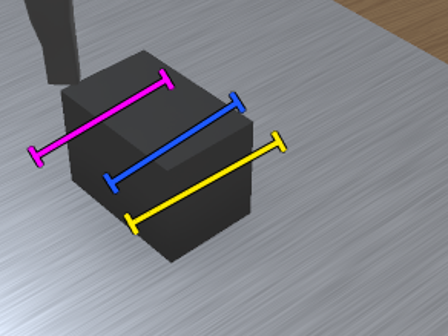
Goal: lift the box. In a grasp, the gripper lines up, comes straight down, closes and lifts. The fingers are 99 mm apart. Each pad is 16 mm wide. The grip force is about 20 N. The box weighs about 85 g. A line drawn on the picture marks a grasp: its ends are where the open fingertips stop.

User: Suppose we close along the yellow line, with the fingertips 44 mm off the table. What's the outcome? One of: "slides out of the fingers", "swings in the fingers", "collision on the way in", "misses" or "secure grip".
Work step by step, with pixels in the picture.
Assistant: Open fingertips: (131, 223) and (279, 141)
Way in: clear.
The fingers overlap it by 21 mm from their tips.
Width at the pads: 57 mm
Once gripped, the pads press on it head-on.
Weight: about 85 g
Center of mass: (157, 152), 44 mm horizontally from the middle of where it's gripped
The pads can hold that.
Answer: secure grip
